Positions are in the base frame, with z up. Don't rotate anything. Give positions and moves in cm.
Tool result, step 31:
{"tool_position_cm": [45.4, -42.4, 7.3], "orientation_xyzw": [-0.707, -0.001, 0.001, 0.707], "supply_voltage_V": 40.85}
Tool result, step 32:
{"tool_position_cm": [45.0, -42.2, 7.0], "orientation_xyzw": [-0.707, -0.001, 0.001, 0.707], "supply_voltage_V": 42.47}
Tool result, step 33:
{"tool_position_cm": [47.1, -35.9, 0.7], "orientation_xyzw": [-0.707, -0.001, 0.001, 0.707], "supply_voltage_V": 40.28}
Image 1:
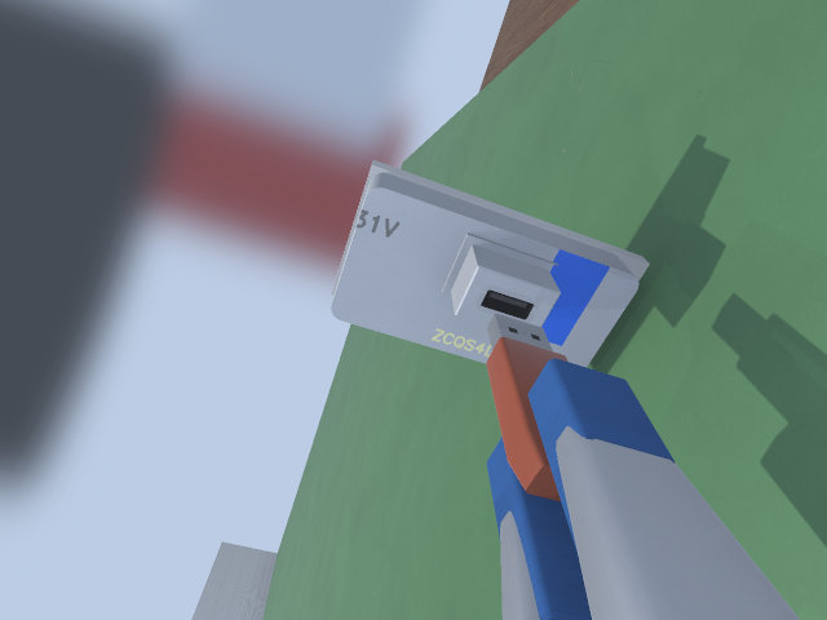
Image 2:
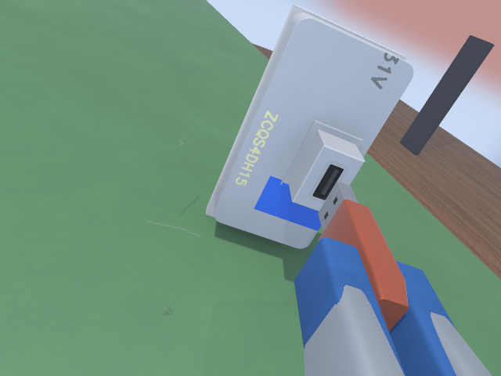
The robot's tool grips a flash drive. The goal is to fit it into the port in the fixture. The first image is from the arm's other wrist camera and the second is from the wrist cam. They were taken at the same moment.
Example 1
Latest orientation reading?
[-0.707, -0.001, 0.001, 0.707]

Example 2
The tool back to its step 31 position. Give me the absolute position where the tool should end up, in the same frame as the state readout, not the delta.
[45.4, -42.4, 7.3]
